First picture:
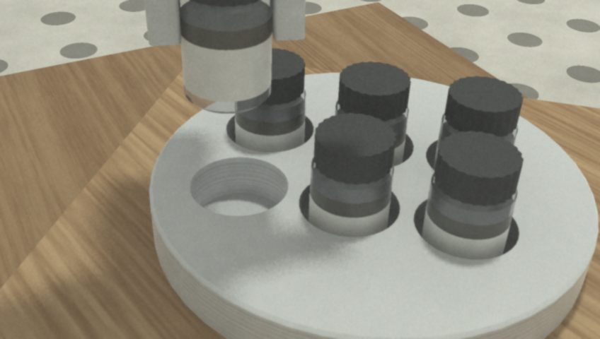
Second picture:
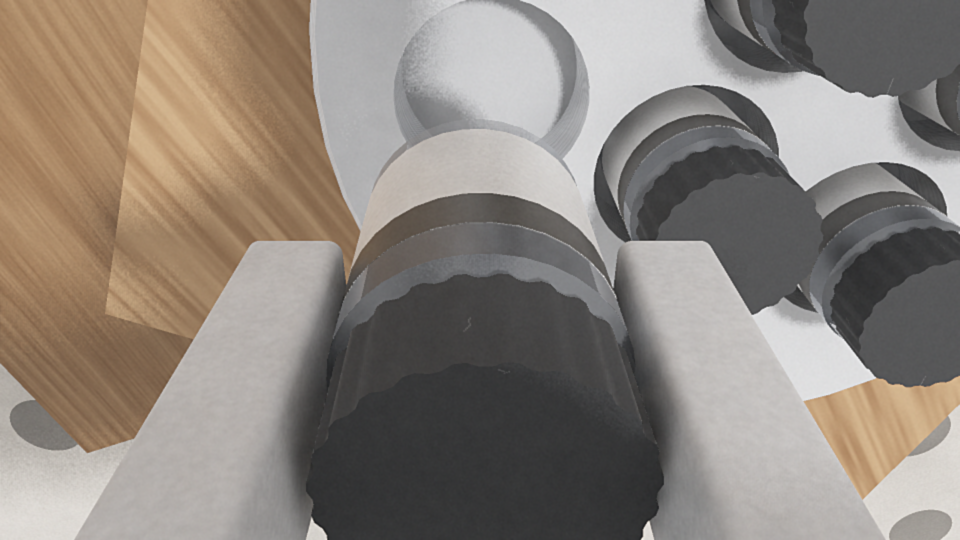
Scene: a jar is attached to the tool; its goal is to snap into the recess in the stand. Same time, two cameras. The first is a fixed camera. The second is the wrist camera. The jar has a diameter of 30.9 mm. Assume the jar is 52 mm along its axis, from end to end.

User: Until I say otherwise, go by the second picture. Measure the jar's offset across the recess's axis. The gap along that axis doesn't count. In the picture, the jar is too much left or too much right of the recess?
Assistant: Too much left
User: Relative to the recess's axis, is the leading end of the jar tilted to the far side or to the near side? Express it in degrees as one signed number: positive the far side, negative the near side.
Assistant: 0
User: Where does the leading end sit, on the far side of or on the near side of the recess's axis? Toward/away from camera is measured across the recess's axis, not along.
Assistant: Far side
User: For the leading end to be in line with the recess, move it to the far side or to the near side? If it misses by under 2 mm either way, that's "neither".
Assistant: Near side
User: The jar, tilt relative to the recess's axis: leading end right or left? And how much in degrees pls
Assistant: 1° left
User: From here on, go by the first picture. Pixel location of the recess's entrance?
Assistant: x=239, y=184
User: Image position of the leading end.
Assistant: x=227, y=94
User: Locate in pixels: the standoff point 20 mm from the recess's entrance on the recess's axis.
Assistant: x=238, y=143
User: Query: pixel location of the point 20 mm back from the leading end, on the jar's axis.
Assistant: x=226, y=43
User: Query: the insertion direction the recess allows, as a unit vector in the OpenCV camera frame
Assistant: [-0.03, 0.82, 0.58]
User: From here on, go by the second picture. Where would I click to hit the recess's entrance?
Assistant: x=491, y=100
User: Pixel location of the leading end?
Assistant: x=475, y=215
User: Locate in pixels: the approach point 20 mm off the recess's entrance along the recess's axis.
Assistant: x=494, y=135
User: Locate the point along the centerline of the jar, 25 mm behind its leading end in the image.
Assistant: x=478, y=313
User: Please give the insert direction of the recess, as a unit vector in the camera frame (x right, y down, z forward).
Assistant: [-0.01, -0.52, 0.85]
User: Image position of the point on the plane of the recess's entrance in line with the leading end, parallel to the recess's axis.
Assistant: x=474, y=118
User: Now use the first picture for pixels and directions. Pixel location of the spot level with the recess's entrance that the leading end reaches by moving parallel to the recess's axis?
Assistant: x=230, y=191
